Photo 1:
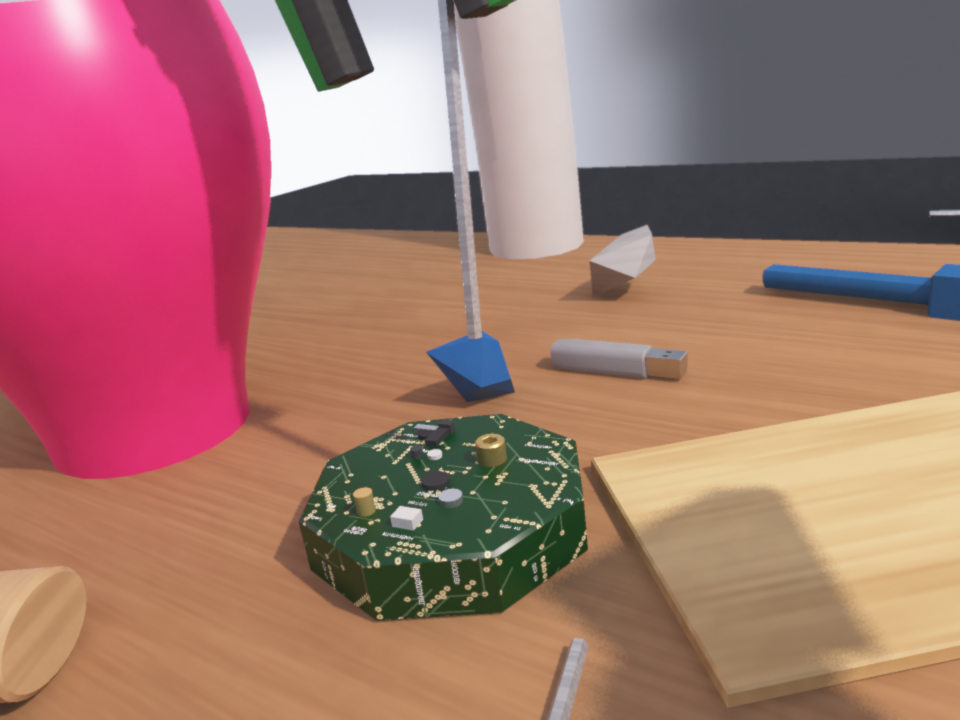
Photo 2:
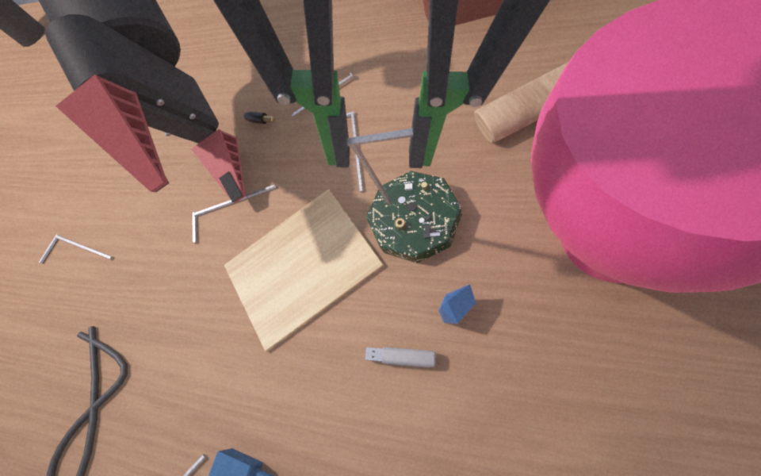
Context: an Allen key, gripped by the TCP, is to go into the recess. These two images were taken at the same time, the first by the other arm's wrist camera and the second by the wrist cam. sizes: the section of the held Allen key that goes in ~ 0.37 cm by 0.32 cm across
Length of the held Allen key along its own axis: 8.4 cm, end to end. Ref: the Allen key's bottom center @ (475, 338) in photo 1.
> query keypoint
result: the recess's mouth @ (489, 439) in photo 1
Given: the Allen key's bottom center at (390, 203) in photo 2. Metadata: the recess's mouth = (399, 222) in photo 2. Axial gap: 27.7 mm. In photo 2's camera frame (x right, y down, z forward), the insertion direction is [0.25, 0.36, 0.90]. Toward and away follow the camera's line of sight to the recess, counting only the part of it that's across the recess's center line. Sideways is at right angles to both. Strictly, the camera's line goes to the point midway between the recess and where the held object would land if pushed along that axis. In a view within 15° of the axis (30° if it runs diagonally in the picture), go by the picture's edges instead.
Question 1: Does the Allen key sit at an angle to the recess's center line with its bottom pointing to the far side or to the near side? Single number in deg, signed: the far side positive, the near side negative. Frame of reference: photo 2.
6
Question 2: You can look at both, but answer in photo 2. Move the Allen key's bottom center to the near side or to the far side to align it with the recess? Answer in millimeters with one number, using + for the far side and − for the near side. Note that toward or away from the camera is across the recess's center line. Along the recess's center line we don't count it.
-2
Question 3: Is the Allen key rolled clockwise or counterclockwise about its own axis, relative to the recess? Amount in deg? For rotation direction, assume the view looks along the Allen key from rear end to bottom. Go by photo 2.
Can't tell exactly from this view: somewhere between 24 degrees clockwise and 9 degrees counterclockwise. I'd look again from closer, or from another side.
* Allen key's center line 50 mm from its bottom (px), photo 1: (455, 111)
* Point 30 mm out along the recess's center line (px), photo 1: (474, 325)
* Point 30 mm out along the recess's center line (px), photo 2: (390, 204)
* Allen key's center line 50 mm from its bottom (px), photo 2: (370, 171)
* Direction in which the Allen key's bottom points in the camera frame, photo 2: [0.24, 0.26, 0.94]
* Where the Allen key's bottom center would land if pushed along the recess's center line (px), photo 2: (398, 220)
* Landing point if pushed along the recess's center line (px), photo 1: (489, 444)
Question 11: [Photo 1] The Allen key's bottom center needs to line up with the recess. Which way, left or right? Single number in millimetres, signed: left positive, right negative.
0
